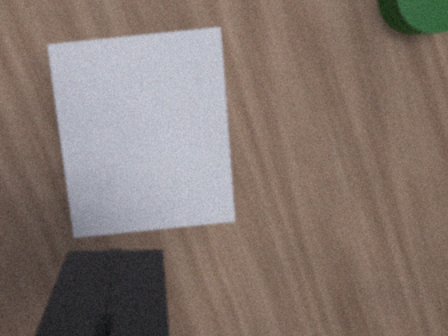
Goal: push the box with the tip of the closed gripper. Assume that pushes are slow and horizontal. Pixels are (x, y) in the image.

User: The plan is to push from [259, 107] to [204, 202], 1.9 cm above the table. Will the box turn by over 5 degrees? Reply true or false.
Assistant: true

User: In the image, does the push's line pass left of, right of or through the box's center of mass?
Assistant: Right of it

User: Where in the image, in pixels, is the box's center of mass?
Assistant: [144, 132]

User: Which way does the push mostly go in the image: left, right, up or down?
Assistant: down
